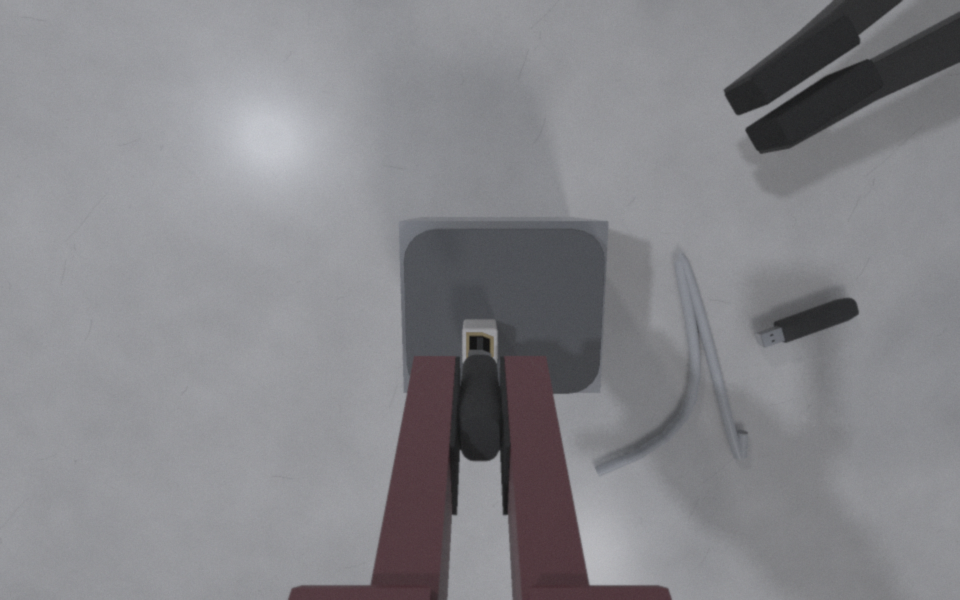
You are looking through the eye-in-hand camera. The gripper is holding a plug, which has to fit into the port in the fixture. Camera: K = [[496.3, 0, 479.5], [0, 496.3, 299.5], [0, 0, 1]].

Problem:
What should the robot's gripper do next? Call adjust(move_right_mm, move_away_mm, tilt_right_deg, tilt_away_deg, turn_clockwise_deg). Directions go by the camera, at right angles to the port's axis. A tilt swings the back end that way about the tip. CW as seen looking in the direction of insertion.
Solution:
adjust(0.0, 0.0, 0, 0, 0)
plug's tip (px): [479, 361]
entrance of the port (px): [479, 346]
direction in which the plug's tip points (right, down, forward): [0.00, -0.19, 0.98]
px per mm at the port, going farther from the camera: 2.7
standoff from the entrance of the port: 17.3 mm
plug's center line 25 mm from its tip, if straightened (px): [479, 390]
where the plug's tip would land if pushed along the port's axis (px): [479, 346]
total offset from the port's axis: 0.0 mm
